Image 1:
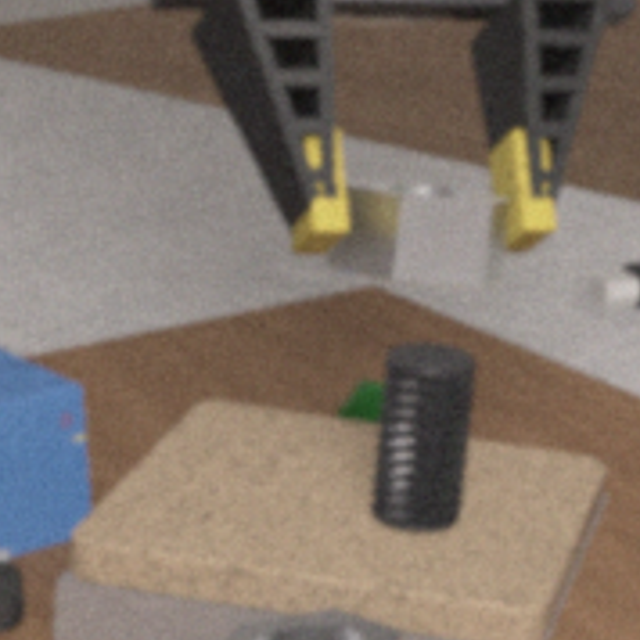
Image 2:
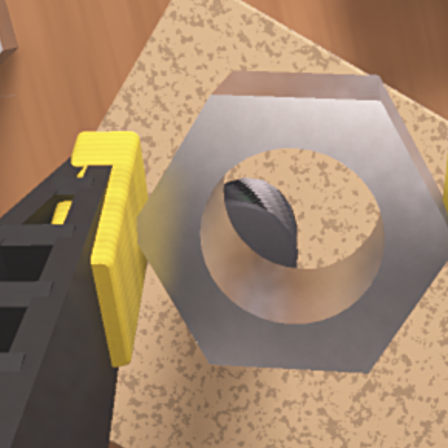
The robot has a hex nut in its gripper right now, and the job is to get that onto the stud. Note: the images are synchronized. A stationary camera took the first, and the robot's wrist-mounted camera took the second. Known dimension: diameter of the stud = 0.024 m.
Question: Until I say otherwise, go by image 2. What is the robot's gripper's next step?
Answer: Tilt the hex nut's tail end 5° right and 10° up in the image, pivoting on its leading end. Move the hex nut 12.2 mm left and 16.3 mm down in the image. Then slide it straight on.
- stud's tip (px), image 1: (431,356)
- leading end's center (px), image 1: (414,274)
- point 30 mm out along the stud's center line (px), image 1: (443,242)
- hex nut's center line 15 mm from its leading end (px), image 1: (421,213)
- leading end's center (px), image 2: (302,193)
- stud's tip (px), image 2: (235,263)
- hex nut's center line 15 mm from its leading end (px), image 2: (294,224)
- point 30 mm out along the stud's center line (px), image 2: (223,302)
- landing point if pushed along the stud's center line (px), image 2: (300,176)
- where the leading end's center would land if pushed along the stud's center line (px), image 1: (404,380)
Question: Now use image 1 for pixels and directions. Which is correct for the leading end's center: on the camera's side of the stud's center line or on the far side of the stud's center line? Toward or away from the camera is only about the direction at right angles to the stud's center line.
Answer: camera's side
